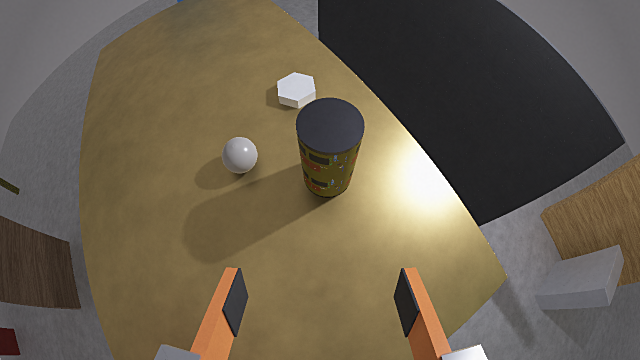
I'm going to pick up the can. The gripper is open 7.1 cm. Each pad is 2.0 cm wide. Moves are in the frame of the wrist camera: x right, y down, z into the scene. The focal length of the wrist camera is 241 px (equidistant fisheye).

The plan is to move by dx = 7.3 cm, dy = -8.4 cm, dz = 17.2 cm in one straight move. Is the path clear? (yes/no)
no

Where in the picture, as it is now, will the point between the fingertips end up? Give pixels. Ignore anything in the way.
[382, 149]
